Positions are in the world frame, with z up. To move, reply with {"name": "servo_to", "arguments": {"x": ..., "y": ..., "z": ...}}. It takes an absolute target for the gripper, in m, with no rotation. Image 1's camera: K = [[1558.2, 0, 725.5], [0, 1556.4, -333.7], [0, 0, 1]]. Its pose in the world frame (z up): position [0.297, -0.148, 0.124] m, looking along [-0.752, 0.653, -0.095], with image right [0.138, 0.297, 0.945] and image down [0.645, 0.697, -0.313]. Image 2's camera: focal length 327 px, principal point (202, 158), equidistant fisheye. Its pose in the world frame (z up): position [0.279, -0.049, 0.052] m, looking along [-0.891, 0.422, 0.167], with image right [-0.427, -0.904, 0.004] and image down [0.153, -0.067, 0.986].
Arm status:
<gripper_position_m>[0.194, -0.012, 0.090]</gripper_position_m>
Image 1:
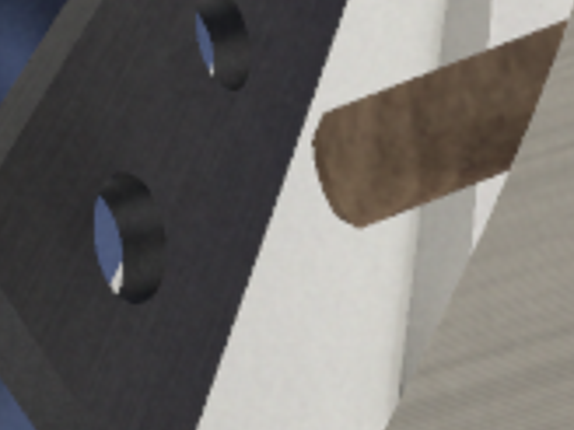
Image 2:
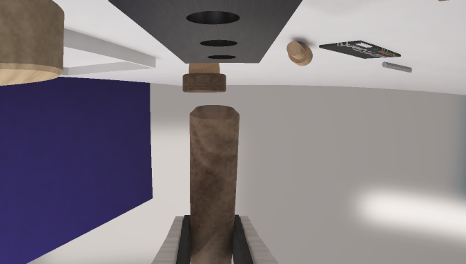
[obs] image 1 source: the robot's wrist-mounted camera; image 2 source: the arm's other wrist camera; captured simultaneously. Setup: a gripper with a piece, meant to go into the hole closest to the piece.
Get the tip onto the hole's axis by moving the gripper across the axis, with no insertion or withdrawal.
{"name": "servo_to", "arguments": {"x": 0.194, "y": -0.012, "z": 0.090}}
